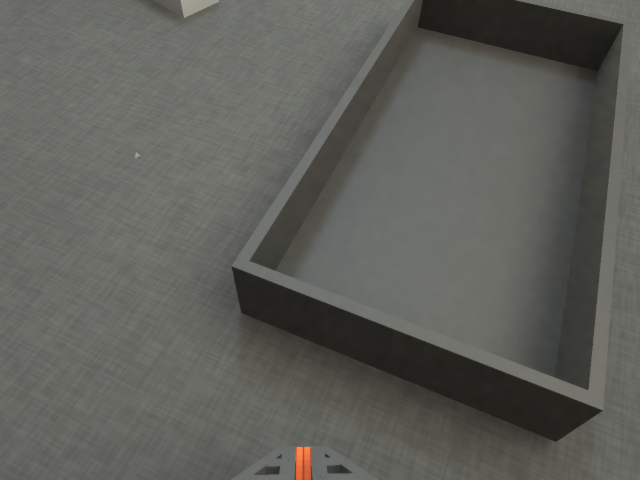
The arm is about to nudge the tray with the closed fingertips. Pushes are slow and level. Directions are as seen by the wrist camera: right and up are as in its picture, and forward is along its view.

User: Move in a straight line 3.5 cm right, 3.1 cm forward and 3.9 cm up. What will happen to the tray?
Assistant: It slides along with almost no turn.

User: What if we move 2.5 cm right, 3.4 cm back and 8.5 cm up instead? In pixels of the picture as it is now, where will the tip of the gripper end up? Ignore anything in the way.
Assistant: [433, 79]

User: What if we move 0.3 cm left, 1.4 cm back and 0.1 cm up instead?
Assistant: [287, 479]

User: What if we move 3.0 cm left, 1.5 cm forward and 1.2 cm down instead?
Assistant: [201, 475]

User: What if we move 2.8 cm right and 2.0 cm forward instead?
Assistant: [400, 428]

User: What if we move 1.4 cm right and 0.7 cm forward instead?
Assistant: [357, 444]
